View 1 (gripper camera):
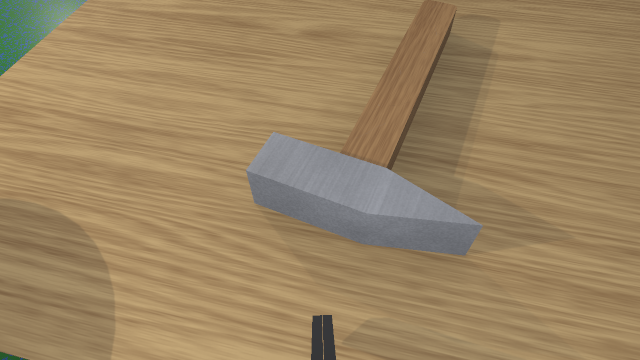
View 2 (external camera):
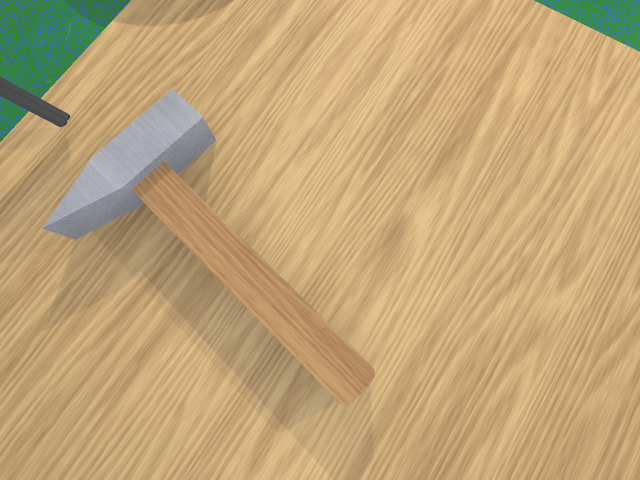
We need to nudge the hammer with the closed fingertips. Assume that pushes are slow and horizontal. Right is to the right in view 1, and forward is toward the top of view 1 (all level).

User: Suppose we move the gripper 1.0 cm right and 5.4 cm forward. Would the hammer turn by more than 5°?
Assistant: No.
